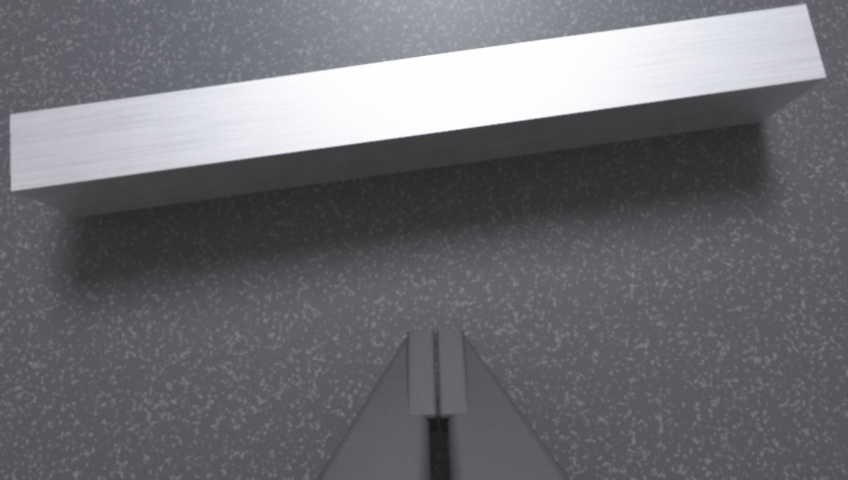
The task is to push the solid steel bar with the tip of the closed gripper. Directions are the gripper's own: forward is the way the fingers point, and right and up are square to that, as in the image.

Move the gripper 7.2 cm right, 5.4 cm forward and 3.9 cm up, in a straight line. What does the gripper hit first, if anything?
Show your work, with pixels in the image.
Path of the gripper's tip: (435, 337) to (702, 69)
Height above the table: 1.9 cm to 1.9 cm
After 7.8 cm, a finger hits the solid steel bar at (627, 113).
Answer: The solid steel bar

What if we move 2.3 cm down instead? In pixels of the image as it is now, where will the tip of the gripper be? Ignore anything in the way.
(437, 389)

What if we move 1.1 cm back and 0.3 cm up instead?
(436, 368)

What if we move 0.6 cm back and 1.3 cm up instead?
(435, 325)

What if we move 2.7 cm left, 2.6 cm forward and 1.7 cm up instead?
(326, 218)
